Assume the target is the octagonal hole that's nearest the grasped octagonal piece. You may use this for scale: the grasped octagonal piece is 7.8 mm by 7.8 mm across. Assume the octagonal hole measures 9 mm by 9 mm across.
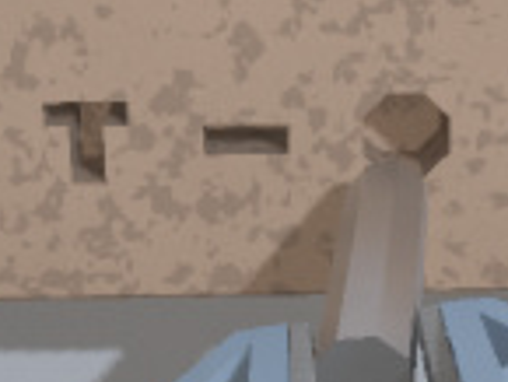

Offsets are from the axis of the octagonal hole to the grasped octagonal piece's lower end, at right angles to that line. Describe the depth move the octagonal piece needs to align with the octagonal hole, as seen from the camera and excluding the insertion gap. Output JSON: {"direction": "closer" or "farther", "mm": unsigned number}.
{"direction": "closer", "mm": 4}

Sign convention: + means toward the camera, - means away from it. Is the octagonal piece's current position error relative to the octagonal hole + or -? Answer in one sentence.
The error is -.

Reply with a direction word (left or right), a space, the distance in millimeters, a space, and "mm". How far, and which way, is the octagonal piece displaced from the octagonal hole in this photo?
left 3 mm

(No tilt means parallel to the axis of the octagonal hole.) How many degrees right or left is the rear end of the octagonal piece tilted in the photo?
9° left.

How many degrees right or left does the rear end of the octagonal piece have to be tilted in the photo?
9° right.

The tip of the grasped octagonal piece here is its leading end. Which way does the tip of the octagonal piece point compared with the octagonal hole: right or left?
Right

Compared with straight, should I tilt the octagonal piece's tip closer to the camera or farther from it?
Farther from the camera.
